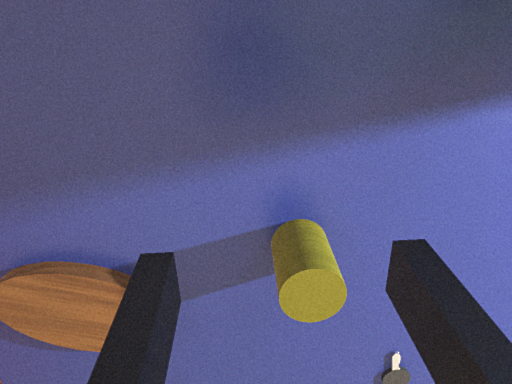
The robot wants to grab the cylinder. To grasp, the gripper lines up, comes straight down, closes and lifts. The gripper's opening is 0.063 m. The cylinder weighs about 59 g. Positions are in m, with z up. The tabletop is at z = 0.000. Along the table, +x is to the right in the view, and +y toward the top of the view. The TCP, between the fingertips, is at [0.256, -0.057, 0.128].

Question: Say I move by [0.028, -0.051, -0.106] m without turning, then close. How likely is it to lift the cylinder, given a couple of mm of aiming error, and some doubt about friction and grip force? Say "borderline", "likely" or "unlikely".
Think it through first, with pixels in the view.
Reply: Open fingertips: [256, 232] and [358, 227]
Their height above the table: 0.022 m
Way in: clear.
The fingers overlap it by 0.033 m from their tips.
They meet a corner or a slope.
That's too steep for friction to hold.
Answer: unlikely

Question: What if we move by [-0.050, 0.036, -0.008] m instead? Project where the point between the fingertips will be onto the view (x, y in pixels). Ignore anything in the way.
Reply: [100, 150]

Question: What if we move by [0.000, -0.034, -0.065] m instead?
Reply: [267, 244]

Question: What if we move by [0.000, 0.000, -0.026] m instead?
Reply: [275, 225]

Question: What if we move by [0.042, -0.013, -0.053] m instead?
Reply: [363, 217]
